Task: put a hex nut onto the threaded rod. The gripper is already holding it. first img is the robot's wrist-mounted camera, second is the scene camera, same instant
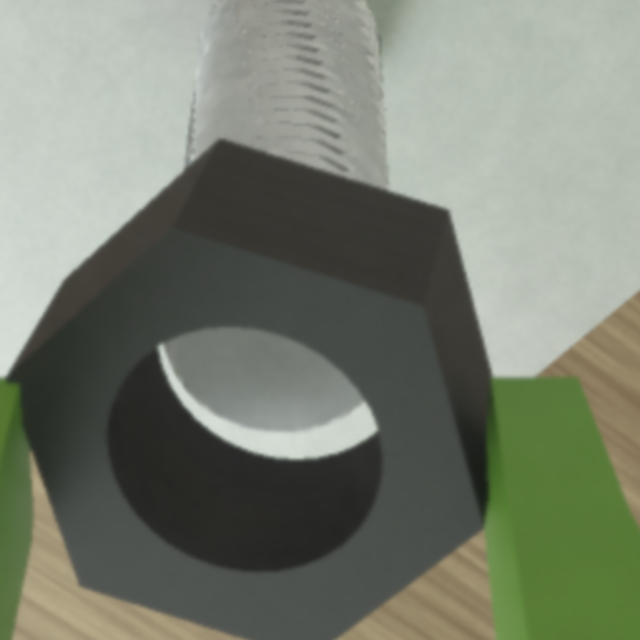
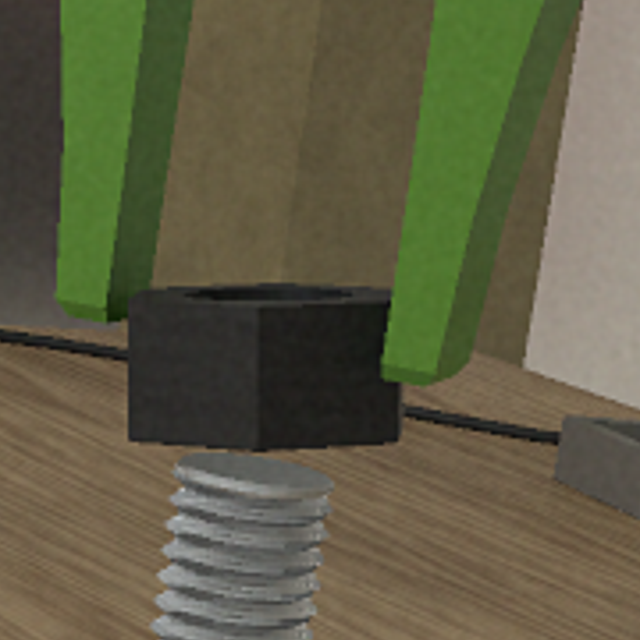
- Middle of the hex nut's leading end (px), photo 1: [284, 346]
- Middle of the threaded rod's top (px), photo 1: [279, 335]
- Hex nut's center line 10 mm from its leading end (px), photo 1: [255, 423]
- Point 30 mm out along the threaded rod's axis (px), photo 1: [269, 598]
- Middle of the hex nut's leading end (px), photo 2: [268, 434]
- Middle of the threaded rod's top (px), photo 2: [256, 469]
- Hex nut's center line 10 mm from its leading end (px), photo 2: [268, 331]
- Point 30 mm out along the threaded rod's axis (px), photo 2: [302, 163]
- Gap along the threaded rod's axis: 3.5 mm
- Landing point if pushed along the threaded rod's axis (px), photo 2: [263, 468]
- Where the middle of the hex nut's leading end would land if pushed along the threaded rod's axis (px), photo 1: [285, 320]
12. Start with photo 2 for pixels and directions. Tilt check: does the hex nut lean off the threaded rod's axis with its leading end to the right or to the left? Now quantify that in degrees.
9° right
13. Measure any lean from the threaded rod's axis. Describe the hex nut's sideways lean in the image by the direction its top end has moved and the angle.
Left, 9°
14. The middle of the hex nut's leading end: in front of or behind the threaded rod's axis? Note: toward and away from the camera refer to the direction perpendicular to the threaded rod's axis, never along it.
Behind
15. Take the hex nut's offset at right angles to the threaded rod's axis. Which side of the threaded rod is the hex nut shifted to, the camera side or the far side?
The far side, 0.9 mm.
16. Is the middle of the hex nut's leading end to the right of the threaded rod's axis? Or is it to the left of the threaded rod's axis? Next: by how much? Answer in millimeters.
0.7 mm right
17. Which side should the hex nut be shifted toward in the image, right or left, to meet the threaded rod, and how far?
Left, 0.7 mm
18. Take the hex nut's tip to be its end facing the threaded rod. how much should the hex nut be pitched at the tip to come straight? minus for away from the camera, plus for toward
-3°
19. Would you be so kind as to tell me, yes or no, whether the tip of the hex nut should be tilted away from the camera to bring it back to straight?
Yes
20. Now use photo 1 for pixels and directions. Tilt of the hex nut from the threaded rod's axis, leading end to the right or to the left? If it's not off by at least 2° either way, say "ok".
Right
